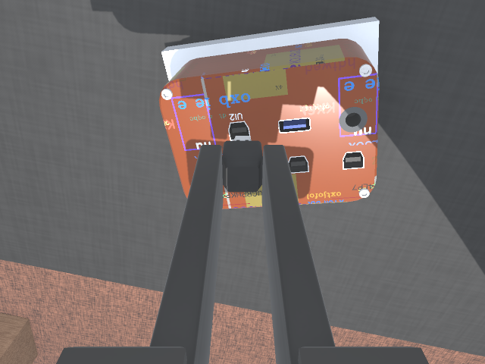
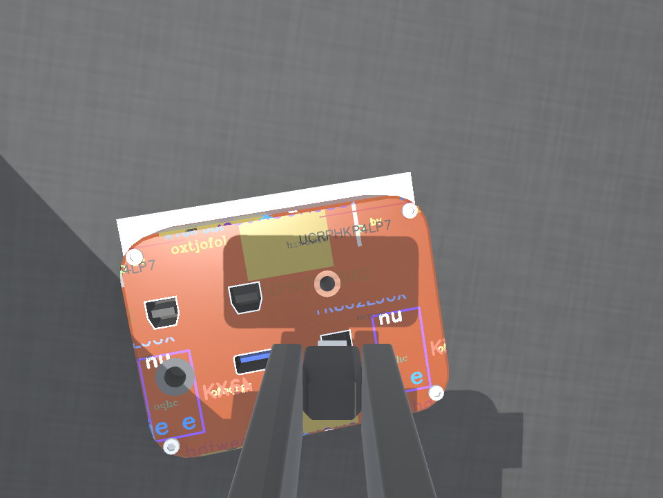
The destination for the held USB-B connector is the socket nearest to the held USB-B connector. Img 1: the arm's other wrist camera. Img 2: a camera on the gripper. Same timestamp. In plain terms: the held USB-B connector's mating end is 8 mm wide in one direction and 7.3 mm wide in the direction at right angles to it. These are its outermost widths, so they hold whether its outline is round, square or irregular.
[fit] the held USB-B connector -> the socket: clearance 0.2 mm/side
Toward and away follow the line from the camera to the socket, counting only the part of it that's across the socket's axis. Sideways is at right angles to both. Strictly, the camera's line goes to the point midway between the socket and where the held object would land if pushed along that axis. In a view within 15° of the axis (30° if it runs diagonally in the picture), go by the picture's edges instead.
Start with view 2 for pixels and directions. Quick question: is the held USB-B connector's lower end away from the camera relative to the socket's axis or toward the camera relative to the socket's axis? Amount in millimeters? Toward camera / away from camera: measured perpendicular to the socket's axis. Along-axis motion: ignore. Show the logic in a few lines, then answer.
View 2: tip at (332, 352), socket at (337, 346)
View 1: tip at (242, 143), socket at (238, 130)
Let g be the gap along the axis, d the offset away from view 2's camera, and s the offset to the right in view 2
s ≈ -2.2 mm
In view 2 it looks 1.0 mm out along the axis: 0.28 g + 0.96 d + 0.02 s = 1.0
In view 1 it looks 4.6 mm out along the axis: 0.43 g - 0.67 d + 0.6 s = 4.6
Solving: g = 10.6 mm, d = -2.0 mm
Answer: 2.0 mm toward
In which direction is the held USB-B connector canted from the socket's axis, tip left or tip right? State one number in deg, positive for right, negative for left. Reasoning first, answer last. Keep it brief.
Tip at (332, 352)
30 mm back along its center line: (332, 396)
If it were straight, that would be at (347, 386)
The difference has a component of 18.4 px left
At about 4.3 px/mm, that's 18.4 / 4.3 = 4.3 mm
Its tail end leans asin(4.3 / 30) = 8° that way, so its tip points right
Answer: 8
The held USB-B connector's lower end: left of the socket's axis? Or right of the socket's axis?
left
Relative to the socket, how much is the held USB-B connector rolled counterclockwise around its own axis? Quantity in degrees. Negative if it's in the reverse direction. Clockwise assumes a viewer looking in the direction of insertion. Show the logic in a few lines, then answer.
Across its tip, its midline runs from (317, 352) to (346, 352)
Matched to the socket, that would run from (318, 354) to (346, 350)
So it's rolled about 9° clockwise
Answer: -9
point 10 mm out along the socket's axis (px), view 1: (235, 140)
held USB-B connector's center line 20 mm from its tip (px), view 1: (242, 164)
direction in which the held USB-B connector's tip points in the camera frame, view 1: [0.00, -0.47, 0.88]
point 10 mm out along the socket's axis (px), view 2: (342, 355)
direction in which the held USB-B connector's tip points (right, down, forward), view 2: [0.00, -0.16, 0.99]
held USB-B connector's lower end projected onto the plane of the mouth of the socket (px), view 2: (327, 343)
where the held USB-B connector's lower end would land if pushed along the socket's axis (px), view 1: (245, 133)
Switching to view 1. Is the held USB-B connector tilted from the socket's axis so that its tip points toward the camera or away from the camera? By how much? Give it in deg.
6 degrees away
